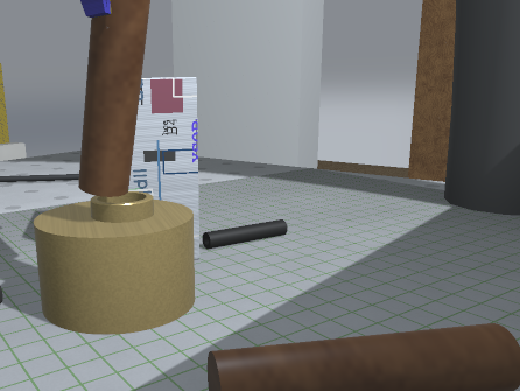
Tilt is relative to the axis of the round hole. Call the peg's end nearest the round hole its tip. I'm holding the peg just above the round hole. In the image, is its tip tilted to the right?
No
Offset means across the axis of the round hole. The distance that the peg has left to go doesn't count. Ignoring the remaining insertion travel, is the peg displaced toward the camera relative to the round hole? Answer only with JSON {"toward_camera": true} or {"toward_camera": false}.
{"toward_camera": true}
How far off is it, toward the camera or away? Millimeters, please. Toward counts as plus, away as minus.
+5.5 mm
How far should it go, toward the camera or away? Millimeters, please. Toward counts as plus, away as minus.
-5.5 mm
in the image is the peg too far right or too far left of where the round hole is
too far left
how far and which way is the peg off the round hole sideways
6.7 mm left
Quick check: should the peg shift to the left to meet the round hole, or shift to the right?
It should shift to the right.
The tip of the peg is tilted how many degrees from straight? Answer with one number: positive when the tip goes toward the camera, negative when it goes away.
-9°
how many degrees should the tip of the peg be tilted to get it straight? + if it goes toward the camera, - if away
+9°
